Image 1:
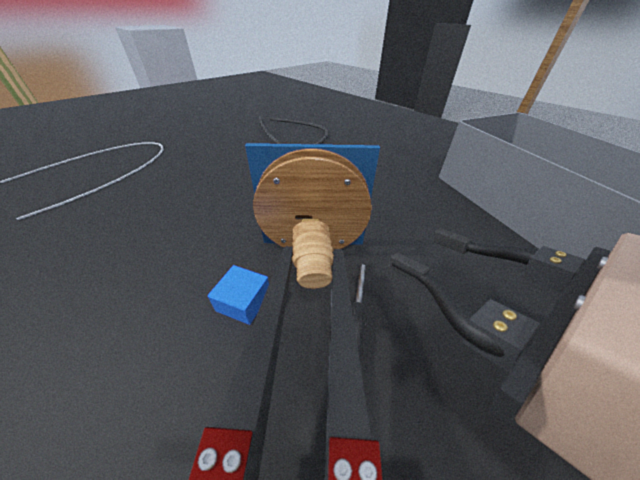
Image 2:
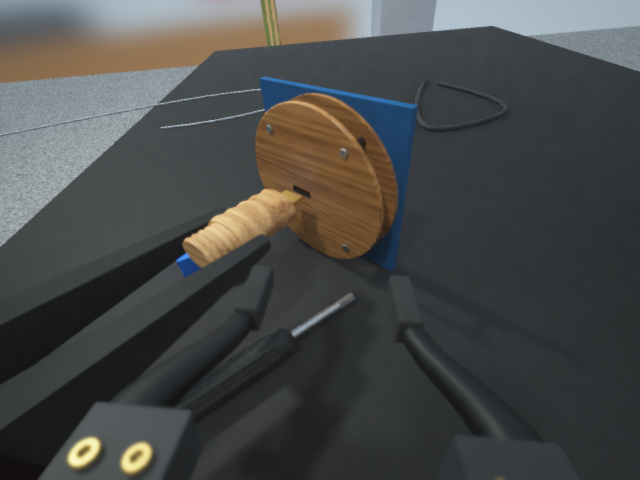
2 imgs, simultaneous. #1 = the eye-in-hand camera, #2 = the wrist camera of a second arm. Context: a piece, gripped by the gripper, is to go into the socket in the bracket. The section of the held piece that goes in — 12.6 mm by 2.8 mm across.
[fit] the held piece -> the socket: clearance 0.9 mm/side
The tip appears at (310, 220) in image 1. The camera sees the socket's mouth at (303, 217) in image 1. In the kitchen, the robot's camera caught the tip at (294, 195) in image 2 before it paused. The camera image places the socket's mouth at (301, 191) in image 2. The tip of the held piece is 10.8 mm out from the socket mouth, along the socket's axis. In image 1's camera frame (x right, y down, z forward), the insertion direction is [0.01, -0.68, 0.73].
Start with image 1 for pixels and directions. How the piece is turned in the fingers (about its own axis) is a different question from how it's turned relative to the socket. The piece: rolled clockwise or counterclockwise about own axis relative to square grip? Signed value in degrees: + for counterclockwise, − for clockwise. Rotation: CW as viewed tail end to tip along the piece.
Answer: 0.5

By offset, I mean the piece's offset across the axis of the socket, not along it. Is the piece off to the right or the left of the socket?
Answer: It's off to the right.

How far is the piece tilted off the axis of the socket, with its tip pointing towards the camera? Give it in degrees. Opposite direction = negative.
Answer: -4.9

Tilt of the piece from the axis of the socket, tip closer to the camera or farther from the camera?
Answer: Farther

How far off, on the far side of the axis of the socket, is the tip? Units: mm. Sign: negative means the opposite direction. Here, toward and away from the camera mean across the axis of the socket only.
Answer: -6.1

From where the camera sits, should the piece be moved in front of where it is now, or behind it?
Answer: behind

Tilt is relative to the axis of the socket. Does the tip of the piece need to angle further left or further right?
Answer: Further right

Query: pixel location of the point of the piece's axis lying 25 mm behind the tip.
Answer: (311, 240)

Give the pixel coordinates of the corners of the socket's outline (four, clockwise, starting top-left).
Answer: (294, 215), (312, 215), (312, 219), (295, 219)

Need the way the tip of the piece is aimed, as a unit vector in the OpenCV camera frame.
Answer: [-0.07, -0.62, 0.78]

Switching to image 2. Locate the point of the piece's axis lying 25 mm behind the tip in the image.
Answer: (260, 216)

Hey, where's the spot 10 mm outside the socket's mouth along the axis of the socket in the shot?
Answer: (289, 199)

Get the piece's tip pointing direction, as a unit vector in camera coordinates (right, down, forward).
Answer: [0.61, -0.50, 0.61]

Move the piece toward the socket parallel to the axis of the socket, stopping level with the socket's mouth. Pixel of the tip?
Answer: (307, 186)

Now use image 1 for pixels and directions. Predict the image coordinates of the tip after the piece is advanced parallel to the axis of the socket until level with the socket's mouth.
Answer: (310, 211)

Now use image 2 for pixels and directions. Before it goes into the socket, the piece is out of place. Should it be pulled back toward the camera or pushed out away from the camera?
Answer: Pushed out
